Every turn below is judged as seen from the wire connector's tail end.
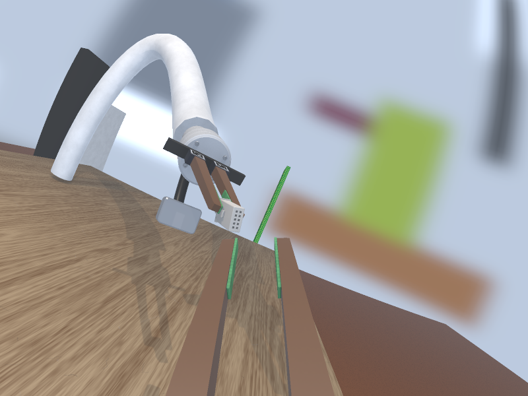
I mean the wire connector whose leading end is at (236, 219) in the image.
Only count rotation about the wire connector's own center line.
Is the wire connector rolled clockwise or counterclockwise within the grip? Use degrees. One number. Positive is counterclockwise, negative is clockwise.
-13
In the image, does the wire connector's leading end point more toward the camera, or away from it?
toward
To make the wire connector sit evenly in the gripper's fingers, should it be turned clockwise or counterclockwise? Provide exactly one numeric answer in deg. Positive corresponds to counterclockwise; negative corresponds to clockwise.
13
